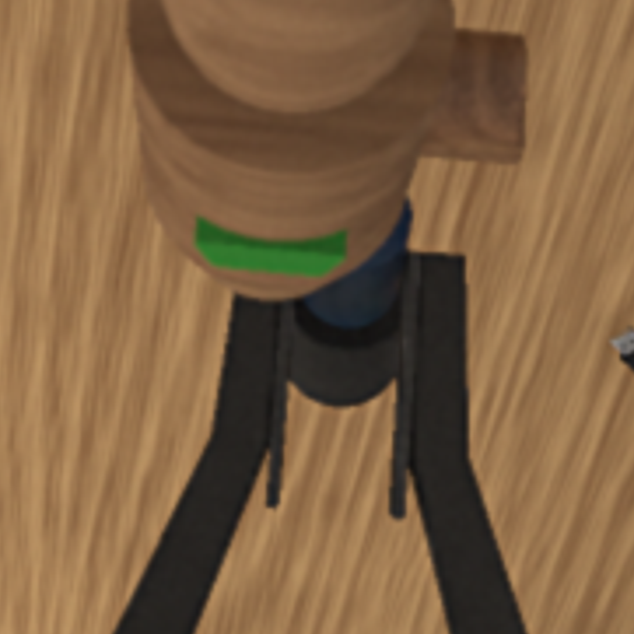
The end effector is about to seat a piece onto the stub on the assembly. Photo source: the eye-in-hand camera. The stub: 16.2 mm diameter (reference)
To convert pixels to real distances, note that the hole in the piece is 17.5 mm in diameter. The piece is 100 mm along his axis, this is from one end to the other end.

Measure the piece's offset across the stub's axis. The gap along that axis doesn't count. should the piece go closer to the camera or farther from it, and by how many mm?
farther from the camera, 3.1 mm

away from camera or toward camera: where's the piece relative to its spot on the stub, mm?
toward camera, 3.1 mm

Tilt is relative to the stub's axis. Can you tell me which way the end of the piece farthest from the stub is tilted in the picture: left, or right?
Right

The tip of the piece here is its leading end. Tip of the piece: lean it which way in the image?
Right

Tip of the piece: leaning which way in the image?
Left

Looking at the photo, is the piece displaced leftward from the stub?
Yes

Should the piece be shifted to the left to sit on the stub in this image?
No
